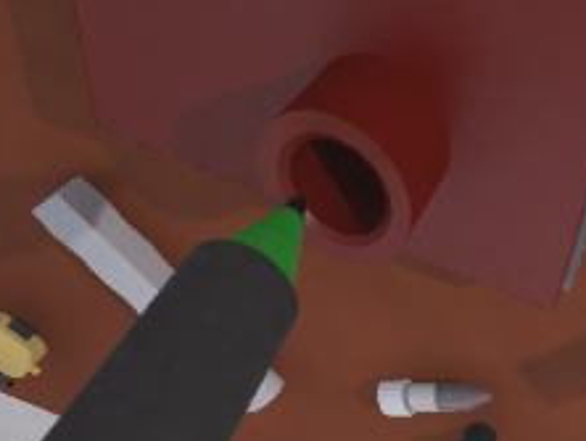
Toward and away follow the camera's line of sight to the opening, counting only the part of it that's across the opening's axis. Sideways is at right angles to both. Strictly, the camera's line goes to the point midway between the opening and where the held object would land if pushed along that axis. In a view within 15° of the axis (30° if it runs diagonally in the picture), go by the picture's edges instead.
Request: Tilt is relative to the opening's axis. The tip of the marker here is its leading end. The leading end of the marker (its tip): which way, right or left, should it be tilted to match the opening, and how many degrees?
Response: Right, 3°
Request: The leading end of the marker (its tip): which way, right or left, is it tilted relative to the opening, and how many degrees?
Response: Left, 3°
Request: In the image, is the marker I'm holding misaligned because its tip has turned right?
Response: No
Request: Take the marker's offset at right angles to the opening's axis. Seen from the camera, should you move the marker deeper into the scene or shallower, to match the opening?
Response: Shallower
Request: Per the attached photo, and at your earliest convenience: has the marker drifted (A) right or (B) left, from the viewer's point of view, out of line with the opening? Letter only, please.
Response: B
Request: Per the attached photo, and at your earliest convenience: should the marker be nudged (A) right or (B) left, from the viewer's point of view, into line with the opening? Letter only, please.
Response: A
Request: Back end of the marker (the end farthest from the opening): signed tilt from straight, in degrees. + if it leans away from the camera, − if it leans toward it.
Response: -7°
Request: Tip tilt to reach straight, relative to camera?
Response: 7° toward the camera.
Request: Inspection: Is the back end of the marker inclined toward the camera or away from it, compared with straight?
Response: The back end is inclined 7° toward the camera.
